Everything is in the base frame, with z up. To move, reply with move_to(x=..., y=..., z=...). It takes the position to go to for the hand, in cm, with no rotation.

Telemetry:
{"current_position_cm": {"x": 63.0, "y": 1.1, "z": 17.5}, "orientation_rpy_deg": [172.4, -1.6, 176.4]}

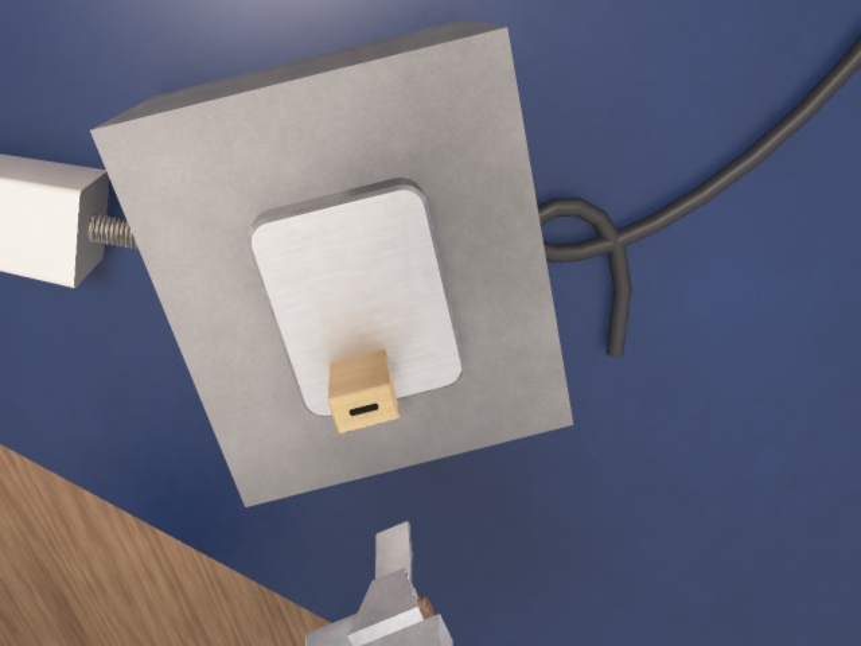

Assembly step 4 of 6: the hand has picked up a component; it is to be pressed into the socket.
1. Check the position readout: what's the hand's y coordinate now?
1.1 cm
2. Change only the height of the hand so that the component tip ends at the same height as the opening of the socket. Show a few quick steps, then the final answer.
Now at {"x": 63.0, "y": 1.1, "z": 17.5}
Move by {"x": 0.0, "y": 0.0, "z": -4.6}
x: 63.0 + 0.0 = 63.0
y: 1.1 + 0.0 = 1.1
z: 17.5 - 4.6 = 12.9
Answer: move_to(x=63.0, y=1.1, z=12.9)
